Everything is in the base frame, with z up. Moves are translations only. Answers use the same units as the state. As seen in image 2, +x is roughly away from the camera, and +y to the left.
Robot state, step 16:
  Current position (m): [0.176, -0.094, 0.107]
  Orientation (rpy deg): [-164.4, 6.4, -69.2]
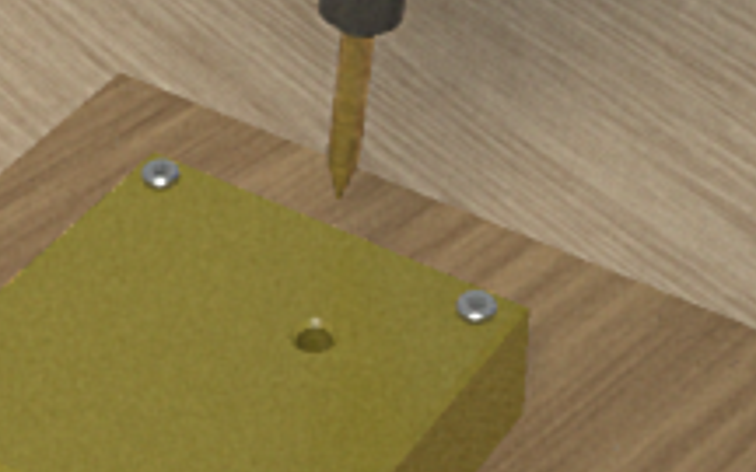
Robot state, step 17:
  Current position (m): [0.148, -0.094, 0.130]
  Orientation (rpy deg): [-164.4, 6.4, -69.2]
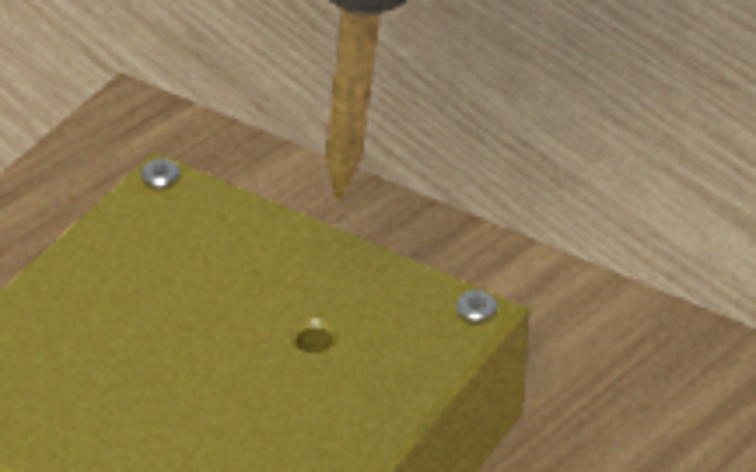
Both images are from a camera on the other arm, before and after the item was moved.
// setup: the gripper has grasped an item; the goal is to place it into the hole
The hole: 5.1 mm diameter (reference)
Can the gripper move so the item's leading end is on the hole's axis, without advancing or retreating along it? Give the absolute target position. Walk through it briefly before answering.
Now at [0.148, -0.094, 0.130]
Move by [0.003, 0.004, 0.000]
x: 0.148 + 0.003 = 0.151
y: -0.094 + 0.004 = -0.090
z: 0.130 + 0.000 = 0.130
Answer: [0.151, -0.090, 0.130]
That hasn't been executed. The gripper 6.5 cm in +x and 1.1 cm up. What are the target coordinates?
[0.213, -0.094, 0.141]
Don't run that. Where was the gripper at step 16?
[0.176, -0.094, 0.107]
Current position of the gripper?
[0.148, -0.094, 0.130]
